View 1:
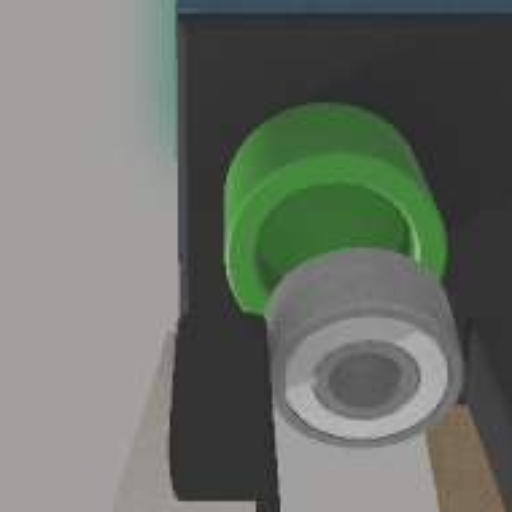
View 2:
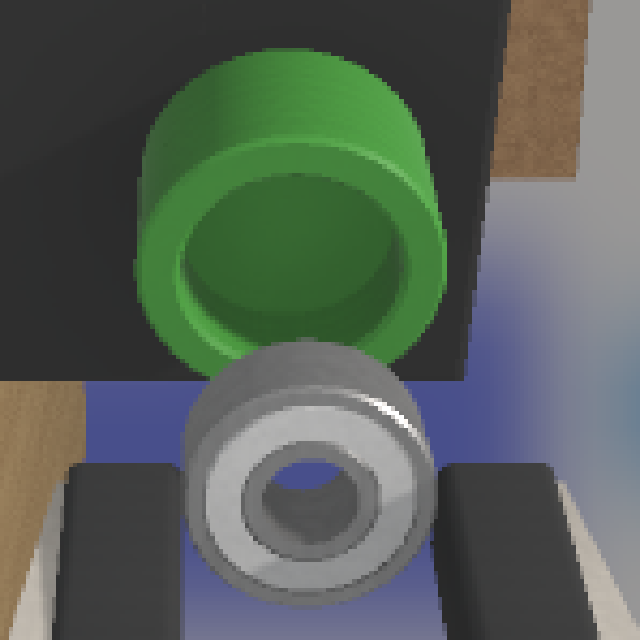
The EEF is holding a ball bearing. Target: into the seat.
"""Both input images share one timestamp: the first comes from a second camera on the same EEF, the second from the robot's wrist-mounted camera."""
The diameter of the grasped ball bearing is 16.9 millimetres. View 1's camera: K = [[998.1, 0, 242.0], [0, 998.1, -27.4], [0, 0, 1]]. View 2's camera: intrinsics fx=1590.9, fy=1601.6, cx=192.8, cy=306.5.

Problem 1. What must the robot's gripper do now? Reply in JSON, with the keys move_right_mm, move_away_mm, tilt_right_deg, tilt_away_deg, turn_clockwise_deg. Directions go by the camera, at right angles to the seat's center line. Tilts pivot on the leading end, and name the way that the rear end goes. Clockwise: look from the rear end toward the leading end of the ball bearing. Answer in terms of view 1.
{"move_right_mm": -0.6, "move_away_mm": 3.2, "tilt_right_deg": 3, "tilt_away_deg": -10, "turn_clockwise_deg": 0}

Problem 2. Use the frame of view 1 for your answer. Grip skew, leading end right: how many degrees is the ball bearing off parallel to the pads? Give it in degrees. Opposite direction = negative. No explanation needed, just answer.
0

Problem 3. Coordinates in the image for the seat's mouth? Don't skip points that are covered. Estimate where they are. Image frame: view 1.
[336, 257]

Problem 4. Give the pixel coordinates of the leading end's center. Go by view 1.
[357, 320]

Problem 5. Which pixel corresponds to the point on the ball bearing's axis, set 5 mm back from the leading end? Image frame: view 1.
[363, 363]

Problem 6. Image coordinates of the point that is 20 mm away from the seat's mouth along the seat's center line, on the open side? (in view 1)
[361, 375]

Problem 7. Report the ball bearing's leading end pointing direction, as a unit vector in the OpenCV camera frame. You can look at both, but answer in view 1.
[-0.01, -0.42, 0.91]

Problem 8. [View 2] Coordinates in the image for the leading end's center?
[303, 449]

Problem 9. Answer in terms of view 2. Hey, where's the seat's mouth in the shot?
[291, 276]

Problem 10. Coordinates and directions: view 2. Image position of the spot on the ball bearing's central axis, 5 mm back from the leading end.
[308, 487]

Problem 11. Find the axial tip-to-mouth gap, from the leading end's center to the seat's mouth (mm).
16.6 mm

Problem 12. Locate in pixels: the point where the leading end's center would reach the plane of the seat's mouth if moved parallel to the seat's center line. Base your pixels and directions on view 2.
[291, 310]

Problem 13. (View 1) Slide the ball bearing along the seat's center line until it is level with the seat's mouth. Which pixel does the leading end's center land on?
[336, 229]
